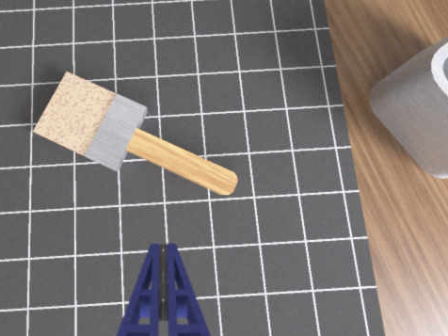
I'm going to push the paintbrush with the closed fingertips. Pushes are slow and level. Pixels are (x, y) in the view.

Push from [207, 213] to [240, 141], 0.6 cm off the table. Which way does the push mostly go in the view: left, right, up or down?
up

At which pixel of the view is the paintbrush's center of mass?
[122, 135]

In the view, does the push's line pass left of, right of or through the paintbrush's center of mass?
Right of it

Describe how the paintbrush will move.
It slides, and turns counterclockwise by about 25° (seen from above).
